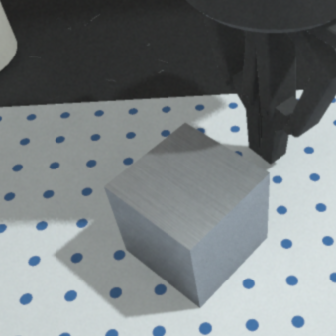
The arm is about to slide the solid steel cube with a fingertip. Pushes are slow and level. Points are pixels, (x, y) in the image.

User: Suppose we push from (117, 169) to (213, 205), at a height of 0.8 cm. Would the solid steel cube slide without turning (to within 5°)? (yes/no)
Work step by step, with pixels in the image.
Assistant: In the image, it goes mostly right.
The center of mass is at (192, 214). Projected to the push's height, it's at (195, 233).
The push's line passes above the center of mass.
Pushing right, above the center of mass, turns it clockwise.
Answer: no
